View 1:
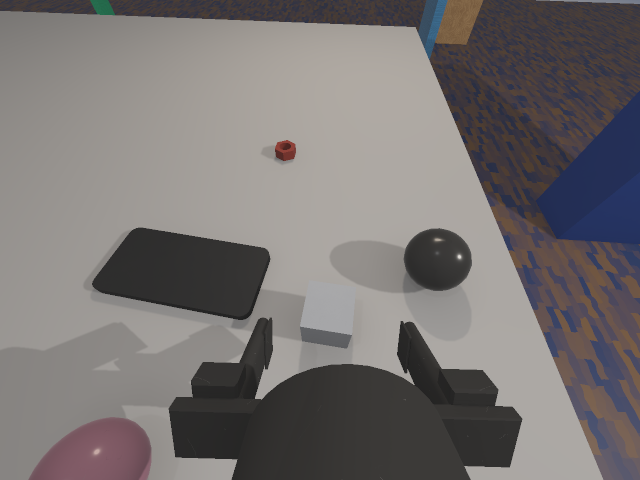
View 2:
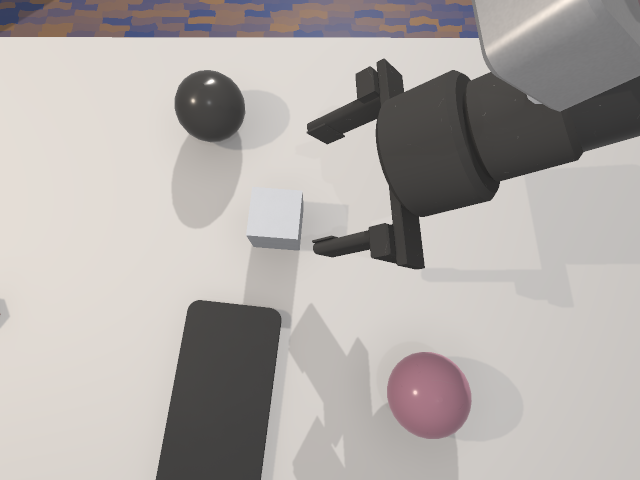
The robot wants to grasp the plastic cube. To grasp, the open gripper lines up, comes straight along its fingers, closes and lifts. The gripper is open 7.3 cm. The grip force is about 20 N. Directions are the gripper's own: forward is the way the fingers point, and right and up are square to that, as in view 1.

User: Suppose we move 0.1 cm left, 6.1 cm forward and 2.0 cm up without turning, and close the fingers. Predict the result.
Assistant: The fingers miss it, and close on air.
